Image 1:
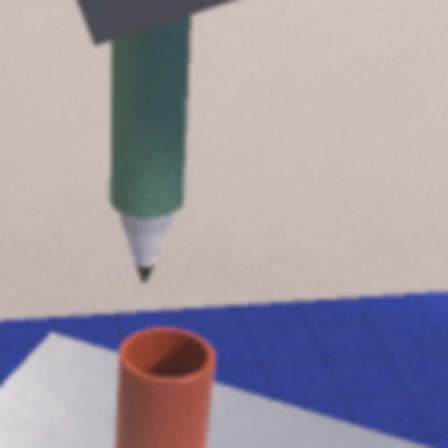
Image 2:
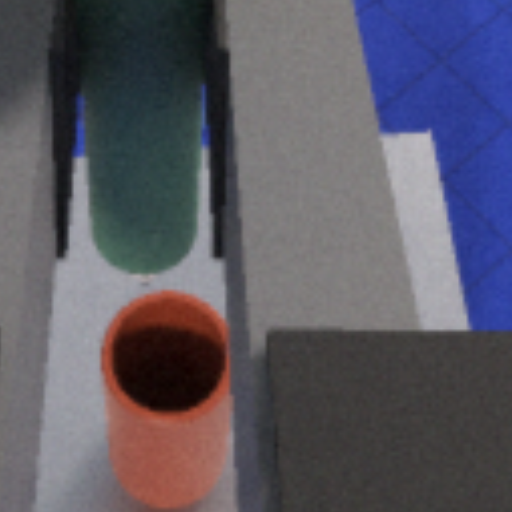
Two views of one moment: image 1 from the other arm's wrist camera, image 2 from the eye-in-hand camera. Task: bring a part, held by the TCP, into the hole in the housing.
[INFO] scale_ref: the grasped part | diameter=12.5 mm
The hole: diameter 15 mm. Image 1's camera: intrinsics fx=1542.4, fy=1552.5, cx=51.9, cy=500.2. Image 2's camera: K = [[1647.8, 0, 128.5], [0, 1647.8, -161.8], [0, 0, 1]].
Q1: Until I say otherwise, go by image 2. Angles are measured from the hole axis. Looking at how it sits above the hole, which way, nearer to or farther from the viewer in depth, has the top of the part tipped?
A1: Away from the viewer

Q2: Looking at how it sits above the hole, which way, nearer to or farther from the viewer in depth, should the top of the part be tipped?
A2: Toward the viewer

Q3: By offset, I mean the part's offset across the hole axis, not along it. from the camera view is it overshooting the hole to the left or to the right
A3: to the left

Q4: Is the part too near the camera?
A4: No

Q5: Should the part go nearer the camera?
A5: Yes
